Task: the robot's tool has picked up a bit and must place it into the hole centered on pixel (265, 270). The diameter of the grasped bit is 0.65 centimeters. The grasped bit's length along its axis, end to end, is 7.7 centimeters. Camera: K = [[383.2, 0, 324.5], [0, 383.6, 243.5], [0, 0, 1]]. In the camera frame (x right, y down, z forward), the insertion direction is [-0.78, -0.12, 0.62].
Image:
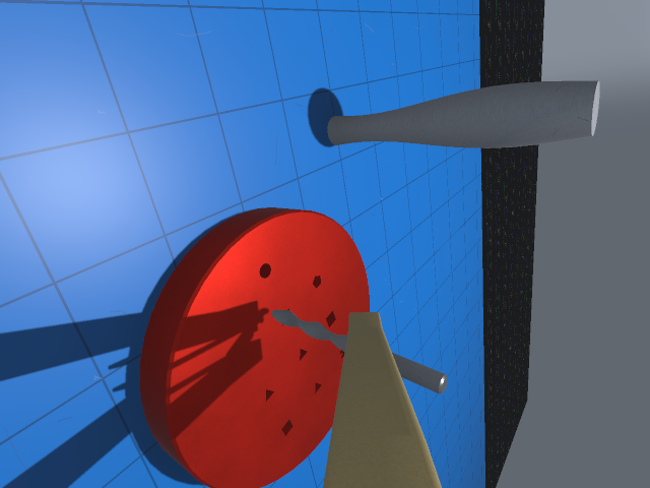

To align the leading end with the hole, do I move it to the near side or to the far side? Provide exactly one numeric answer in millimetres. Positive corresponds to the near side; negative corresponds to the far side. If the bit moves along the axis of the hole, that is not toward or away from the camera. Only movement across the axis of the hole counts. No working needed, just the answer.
7.4
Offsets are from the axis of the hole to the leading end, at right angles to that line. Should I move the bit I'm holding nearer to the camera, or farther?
I should move it nearer.
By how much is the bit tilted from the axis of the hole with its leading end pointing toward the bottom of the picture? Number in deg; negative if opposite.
-4
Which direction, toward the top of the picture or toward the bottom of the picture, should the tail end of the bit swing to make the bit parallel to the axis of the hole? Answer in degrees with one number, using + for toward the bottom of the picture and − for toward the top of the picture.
-4
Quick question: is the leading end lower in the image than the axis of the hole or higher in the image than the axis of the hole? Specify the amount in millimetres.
16.3 mm lower
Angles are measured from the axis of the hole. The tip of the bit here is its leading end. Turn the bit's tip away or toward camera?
away
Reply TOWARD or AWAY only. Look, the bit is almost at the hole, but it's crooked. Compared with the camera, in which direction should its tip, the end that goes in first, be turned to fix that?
AWAY
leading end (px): (276, 312)
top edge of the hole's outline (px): (267, 263)
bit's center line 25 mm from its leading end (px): (319, 331)
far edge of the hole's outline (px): (270, 272)
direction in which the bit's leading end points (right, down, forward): [-0.78, -0.19, 0.60]
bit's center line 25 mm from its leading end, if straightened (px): (319, 327)
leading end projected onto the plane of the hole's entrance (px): (266, 309)
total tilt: 5 deg
